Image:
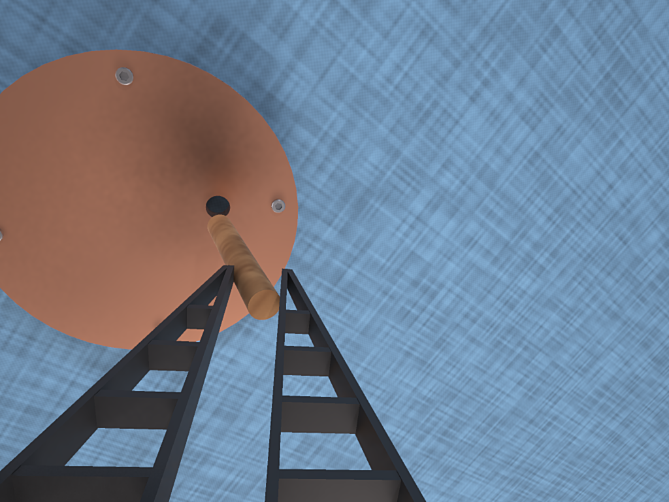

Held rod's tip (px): (219, 226)
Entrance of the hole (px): (218, 207)
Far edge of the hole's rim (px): (218, 218)
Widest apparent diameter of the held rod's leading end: 24 px
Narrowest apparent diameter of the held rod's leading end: 22 px
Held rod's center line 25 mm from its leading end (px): (235, 253)
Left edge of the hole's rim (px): (205, 207)
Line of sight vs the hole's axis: 17°
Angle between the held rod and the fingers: 19°
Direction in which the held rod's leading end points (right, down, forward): [-0.40, -0.38, 0.83]
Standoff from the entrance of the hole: 12 mm
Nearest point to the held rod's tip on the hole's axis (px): (218, 217)
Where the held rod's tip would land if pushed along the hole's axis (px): (218, 215)
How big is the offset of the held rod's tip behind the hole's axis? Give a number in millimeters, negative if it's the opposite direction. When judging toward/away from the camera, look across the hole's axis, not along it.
3
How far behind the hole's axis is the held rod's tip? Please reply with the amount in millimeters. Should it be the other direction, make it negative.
3
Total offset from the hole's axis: 3 mm
